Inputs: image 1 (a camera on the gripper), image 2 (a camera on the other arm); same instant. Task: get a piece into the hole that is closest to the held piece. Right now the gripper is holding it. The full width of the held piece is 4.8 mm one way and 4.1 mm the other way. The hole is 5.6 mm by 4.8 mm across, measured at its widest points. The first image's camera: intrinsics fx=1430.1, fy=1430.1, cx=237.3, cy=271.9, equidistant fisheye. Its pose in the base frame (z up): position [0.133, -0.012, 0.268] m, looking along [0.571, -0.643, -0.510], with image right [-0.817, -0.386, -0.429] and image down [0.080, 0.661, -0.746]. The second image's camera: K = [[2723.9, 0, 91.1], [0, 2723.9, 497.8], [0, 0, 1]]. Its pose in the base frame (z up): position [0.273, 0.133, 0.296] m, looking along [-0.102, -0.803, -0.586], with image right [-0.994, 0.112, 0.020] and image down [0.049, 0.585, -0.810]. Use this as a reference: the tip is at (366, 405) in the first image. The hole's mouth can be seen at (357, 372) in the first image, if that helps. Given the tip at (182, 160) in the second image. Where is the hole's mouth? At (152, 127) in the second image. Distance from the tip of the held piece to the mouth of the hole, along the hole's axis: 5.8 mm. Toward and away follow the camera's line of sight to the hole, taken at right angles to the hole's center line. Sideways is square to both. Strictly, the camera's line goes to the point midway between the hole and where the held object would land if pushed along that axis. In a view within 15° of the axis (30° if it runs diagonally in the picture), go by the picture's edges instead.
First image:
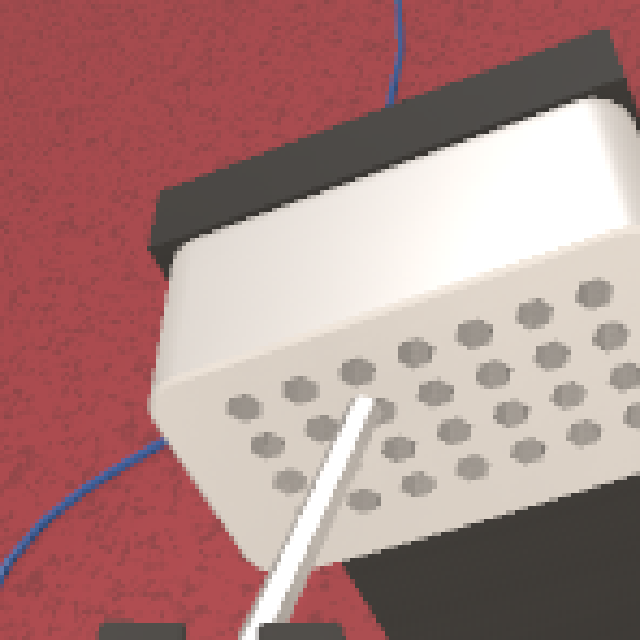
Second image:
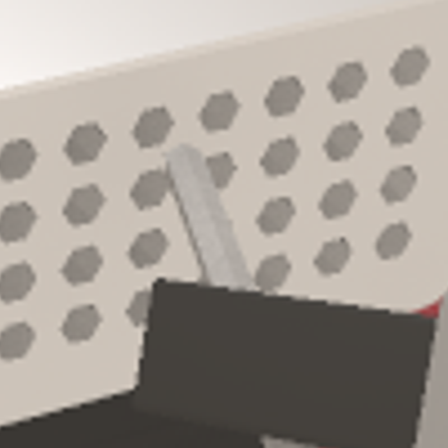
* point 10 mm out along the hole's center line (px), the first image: (357, 420)
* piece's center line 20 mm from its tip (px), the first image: (316, 515)
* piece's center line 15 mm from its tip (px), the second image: (207, 224)
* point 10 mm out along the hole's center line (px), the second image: (197, 167)
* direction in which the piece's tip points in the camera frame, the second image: [-0.14, -0.56, 0.82]
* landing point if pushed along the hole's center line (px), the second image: (157, 138)
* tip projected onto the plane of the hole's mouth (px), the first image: (365, 378)
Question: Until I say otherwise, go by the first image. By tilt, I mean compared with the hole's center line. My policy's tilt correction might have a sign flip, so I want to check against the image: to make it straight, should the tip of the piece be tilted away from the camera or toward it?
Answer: The tip should be tilted away from the camera.
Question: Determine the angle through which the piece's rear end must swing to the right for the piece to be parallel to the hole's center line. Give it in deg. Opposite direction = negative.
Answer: 19
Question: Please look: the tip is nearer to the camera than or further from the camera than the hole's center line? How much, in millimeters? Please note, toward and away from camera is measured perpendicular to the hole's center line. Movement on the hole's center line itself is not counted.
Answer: 1 mm further
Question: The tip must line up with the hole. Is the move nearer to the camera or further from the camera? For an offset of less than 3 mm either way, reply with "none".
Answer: none
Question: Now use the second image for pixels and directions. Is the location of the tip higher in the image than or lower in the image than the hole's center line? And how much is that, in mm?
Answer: 1 mm lower
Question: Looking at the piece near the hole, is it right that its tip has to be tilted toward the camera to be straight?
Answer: Yes
